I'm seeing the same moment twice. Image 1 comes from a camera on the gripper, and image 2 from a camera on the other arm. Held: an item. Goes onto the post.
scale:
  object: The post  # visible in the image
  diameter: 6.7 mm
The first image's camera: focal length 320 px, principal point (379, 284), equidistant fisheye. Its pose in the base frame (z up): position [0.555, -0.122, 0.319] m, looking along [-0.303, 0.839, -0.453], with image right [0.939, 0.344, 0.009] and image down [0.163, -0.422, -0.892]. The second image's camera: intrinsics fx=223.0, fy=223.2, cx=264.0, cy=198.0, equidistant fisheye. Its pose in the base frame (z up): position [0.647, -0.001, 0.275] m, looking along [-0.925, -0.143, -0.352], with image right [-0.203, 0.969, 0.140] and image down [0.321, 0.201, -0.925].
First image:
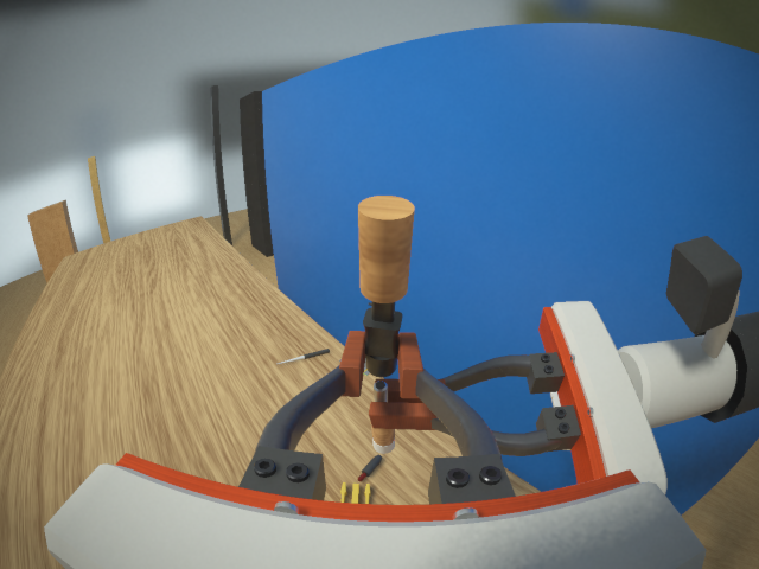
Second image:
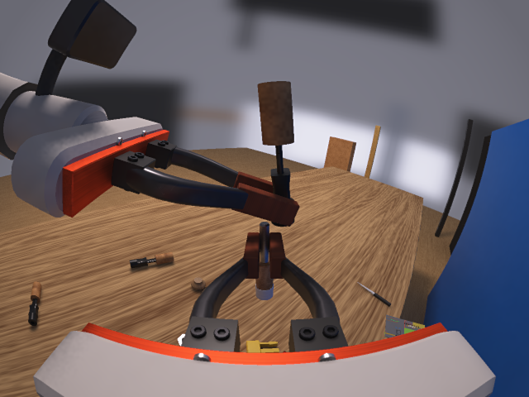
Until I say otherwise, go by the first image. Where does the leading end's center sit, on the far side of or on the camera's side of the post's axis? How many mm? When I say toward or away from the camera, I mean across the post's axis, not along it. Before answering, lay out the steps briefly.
The first image: leading end at (381, 365), post at (380, 385)
The second image: leading end at (282, 221), post at (264, 223)
Let g be the gap along the axis, d the offset away from the first image's camera, and s the offset to the right in the first image
s ≈ 1.2 mm
In the first image it looks 10.1 mm out along the axis: 0.61 g + 0.79 d = 10.1
In the second image it looks 1.3 mm out along the axis: 0.9 g + 0.08 d - 0.42 s = 1.3
Solving: g = 0.9 mm, d = 12.1 mm
=> Far side, 12.1 mm

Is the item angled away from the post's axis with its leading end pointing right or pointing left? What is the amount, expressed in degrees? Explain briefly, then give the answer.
Leading end at (381, 365)
50 mm back along its center line: (383, 288)
If it were straight, that would be at (376, 281)
The difference has a component of 6.4 px right
At about 2.55 px/mm, that's 6.4 / 2.55 = 2.5 mm
Its back end leans asin(2.5 / 50) = 3° that way, so its leading end points left
=> Left, 3 degrees

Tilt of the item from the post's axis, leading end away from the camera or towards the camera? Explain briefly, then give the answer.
If it were straight, the item would be seen about 41° from end-on
It's seen about 36° from end-on
Its back end leans 41 - 36 = 5° towards the camera, so its leading end points away from the camera
=> Away

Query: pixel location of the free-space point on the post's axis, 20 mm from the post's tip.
(378, 357)

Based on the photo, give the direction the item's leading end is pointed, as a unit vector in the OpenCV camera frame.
[-0.01, 0.77, 0.64]

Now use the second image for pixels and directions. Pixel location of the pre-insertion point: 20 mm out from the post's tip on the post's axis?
(264, 193)

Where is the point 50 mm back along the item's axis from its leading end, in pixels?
(278, 144)

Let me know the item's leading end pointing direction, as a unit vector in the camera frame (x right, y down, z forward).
[0.08, 0.92, 0.39]

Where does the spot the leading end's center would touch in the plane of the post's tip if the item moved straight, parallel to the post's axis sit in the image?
(282, 222)

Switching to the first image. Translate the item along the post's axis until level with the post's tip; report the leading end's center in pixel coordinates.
(381, 366)

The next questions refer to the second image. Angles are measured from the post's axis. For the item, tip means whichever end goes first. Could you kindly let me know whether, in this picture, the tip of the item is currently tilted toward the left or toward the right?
The tip is tilted toward the right.
